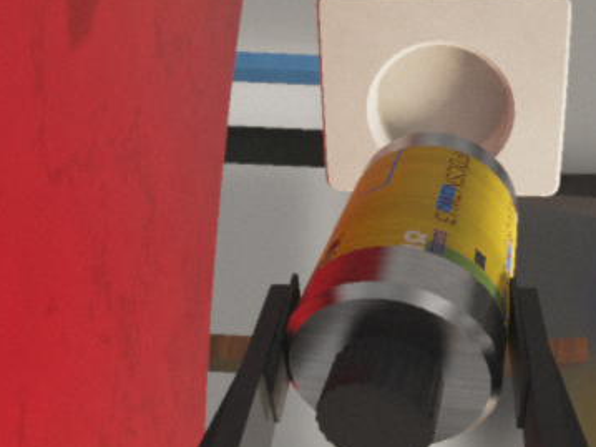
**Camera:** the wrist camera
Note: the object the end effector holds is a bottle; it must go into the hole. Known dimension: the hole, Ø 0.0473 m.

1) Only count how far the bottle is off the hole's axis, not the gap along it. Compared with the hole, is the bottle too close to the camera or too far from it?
Too close
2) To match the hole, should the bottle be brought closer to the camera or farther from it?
Farther
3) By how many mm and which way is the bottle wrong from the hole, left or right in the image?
2 mm right
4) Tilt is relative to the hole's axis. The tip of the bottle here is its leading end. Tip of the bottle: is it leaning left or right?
Right.
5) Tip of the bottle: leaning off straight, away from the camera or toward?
Toward
